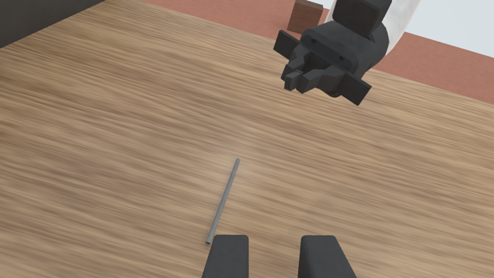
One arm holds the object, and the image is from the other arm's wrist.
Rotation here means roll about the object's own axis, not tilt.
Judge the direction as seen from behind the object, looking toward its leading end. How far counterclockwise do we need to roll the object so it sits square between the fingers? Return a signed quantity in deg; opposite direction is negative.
16
